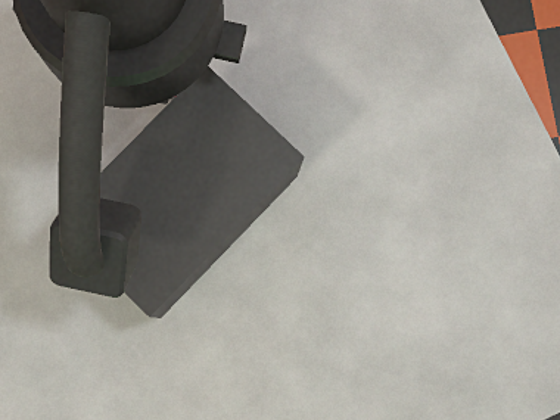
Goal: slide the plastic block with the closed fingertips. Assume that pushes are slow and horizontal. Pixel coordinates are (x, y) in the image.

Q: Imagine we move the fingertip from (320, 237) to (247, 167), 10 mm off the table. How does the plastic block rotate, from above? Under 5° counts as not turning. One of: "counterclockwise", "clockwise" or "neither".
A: counterclockwise
